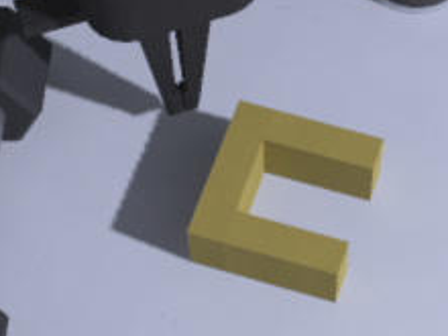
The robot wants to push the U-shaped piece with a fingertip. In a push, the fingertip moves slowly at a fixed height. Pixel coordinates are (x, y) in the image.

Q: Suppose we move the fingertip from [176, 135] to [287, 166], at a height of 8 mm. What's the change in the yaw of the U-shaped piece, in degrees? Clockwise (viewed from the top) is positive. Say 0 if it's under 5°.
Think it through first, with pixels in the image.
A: In the image, it goes mostly right.
The center of mass is at [275, 197]. Projected to the push's height, it's at [275, 204].
The push's line passes above the center of mass.
Pushing right, above the center of mass, turns it clockwise.
Answer: 33
